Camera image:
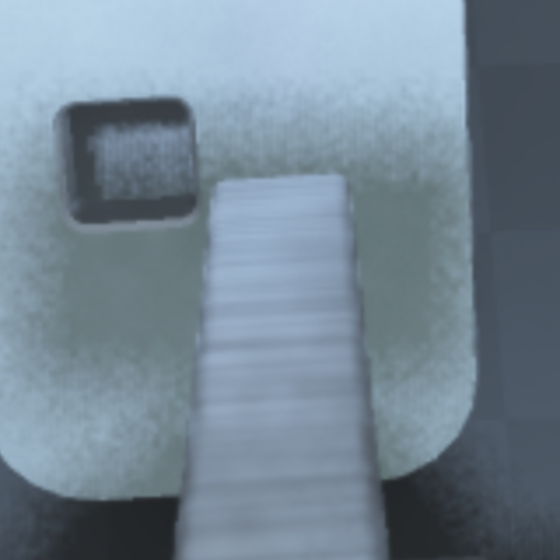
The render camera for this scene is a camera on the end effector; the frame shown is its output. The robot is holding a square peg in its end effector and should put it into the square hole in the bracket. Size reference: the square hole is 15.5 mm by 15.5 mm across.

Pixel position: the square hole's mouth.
[127, 165]

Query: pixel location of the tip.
[284, 241]

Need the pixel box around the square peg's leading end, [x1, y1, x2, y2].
[210, 172, 357, 309]

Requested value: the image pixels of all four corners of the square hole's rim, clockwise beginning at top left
[57, 109], [186, 101], [196, 220], [69, 228]

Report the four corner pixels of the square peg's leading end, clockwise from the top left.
[210, 181], [350, 172], [357, 300], [220, 309]

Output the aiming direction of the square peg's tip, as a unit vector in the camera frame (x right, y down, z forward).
[-0.03, -0.24, 0.97]

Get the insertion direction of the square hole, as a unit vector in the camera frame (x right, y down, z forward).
[-0.03, -0.24, 0.97]

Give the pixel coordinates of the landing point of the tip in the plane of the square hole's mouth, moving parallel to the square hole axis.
[284, 143]

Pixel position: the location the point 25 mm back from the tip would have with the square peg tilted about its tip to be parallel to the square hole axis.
[284, 361]

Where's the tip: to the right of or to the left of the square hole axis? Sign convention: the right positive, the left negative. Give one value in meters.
0.0185

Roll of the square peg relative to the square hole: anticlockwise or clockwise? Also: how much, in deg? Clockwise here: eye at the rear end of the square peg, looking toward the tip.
0.0°

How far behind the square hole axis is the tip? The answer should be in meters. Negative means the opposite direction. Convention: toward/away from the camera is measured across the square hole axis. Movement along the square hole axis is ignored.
-0.0050

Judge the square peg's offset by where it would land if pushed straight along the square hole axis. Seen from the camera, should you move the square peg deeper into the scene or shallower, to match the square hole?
Deeper

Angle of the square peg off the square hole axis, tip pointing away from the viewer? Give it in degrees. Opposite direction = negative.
0.0
